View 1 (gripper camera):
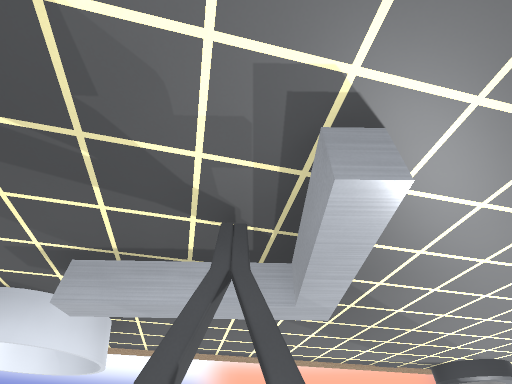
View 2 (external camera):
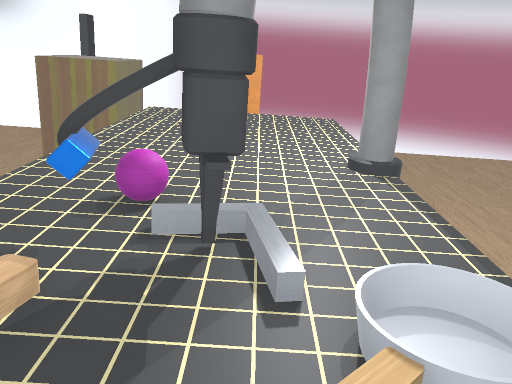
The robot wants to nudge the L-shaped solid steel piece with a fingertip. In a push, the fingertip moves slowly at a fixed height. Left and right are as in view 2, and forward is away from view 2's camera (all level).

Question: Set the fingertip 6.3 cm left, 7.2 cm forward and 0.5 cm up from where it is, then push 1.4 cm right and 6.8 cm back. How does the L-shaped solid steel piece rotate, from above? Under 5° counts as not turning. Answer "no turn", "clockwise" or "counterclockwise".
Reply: counterclockwise
